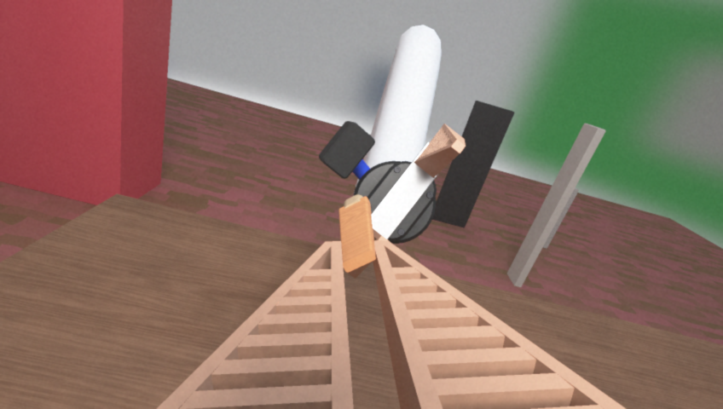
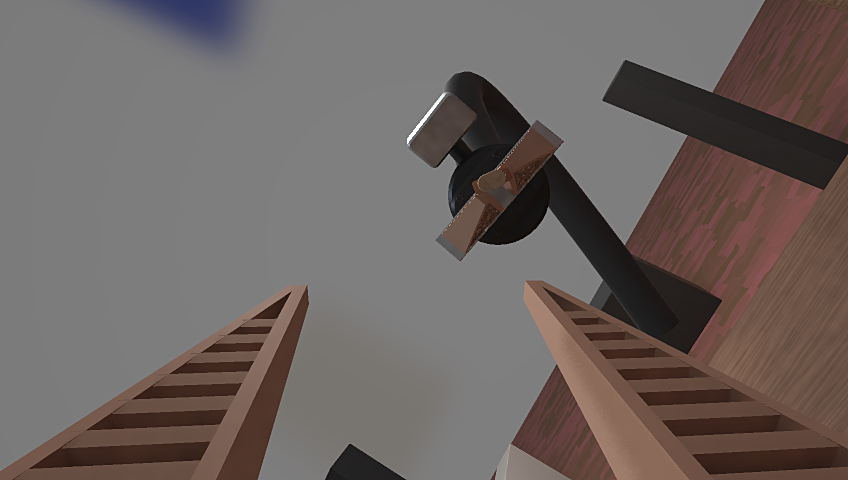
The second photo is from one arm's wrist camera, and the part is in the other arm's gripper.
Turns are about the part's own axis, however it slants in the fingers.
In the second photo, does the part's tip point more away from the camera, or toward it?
Toward
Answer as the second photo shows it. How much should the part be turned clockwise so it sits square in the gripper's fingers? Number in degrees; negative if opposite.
-27
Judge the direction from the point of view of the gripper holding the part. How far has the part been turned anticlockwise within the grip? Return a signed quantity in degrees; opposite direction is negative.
27
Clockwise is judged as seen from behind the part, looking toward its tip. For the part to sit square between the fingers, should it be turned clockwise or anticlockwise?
Clockwise
